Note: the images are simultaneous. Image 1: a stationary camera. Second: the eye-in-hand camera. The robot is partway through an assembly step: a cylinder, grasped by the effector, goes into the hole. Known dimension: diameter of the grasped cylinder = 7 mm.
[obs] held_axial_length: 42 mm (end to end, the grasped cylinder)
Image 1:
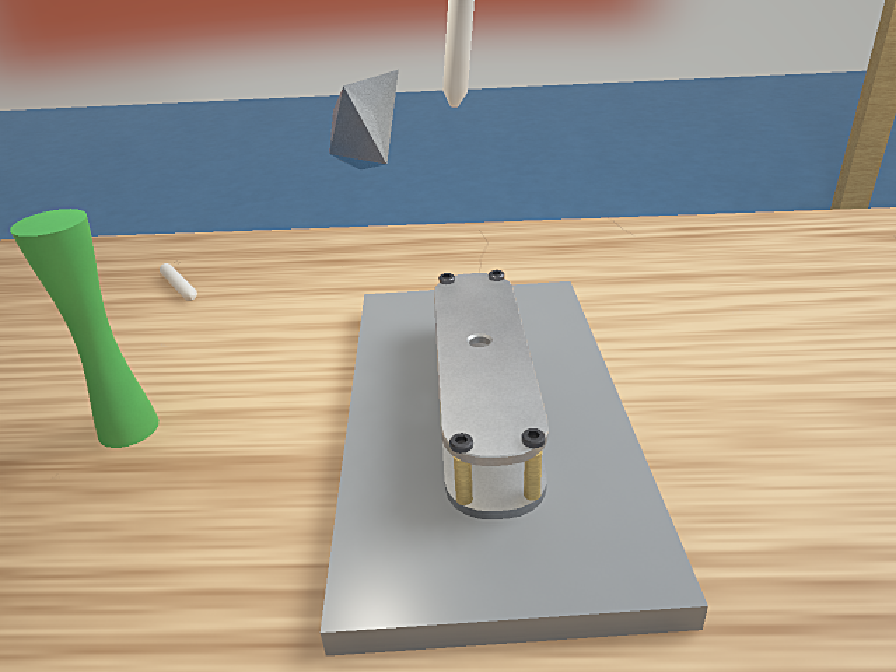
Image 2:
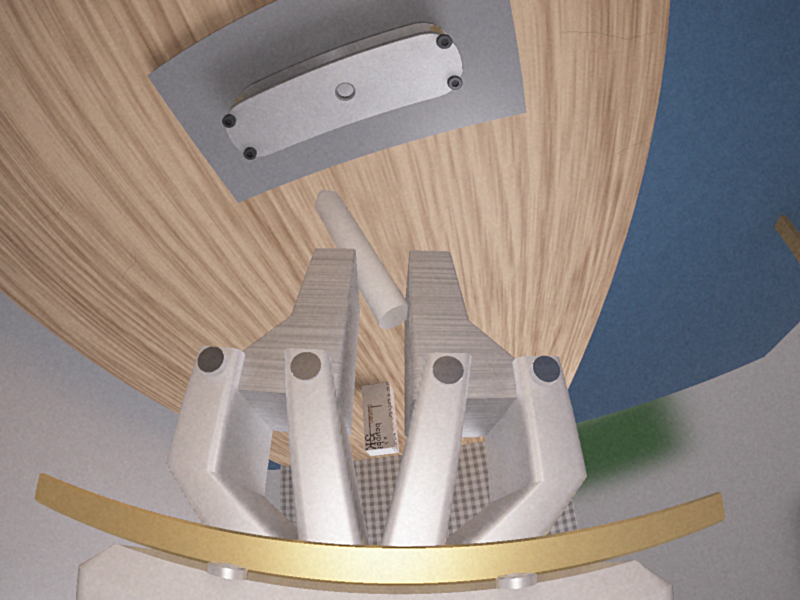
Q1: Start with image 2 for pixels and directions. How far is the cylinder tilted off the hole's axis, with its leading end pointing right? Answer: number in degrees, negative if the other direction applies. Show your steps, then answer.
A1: Leading end at [322, 193]
30 mm back along its center line: [369, 273]
If it were straight, that would be at [315, 283]
The difference has a component of 53.8 px right
At about 4.83 px/mm, that's 53.8 / 4.83 = 11.1 mm
Its tail end leans asin(11.1 / 30) = 22° that way, so its leading end points left
Final answer: -22
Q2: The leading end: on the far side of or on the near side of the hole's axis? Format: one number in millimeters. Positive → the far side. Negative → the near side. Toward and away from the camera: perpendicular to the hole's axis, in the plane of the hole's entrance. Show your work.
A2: Image 2: leading end at [322, 193], hole at [345, 91]
Image 1: leading end at [454, 106], hole at [479, 340]
Let g be the gap along the axis, d the offset away from image 2's camera, and s the offset to the right in image 2
s ≈ -4.6 mm
In image 2 it looks 26.4 mm out along the axis: 0.38 g + 0.93 d + 0.03 s = 26.4
In image 1 it looks 65.1 mm out along the axis: 0.84 g - 0.21 d + 0.49 s = 65.1
Solving: g = 79.2 mm, d = -3.8 mm
Final answer: -3.8
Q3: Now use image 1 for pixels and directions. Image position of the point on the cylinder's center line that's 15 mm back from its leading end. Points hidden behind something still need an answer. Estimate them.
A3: [458, 49]
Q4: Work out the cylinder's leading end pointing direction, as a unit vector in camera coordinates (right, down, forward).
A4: [-0.07, 0.98, 0.19]
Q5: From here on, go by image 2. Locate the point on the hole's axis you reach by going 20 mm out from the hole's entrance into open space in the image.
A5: [343, 110]
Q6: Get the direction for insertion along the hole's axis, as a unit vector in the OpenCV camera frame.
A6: [-0.09, -0.80, 0.59]
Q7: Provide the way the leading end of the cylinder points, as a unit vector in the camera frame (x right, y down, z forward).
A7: [-0.45, -0.73, 0.51]
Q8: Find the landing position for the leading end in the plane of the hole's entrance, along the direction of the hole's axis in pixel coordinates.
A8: [335, 83]
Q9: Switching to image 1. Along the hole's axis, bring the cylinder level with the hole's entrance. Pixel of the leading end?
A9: [464, 345]
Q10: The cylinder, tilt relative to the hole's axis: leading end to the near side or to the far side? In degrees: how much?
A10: 21° to the near side
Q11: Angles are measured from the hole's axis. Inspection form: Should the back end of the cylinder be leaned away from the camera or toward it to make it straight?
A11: The back end should be leaned 21° toward the camera.
